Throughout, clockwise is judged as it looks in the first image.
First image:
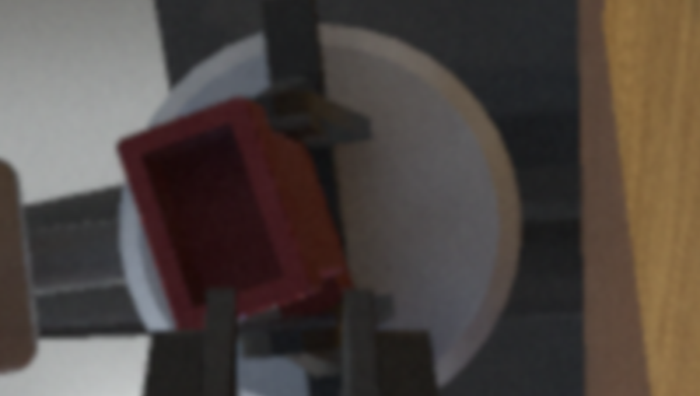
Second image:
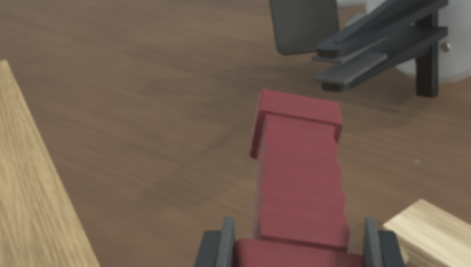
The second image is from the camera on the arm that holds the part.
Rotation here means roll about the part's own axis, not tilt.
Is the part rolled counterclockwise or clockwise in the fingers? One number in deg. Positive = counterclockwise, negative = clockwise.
12

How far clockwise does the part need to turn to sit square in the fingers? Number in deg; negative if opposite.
12

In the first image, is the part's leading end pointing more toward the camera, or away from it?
Toward
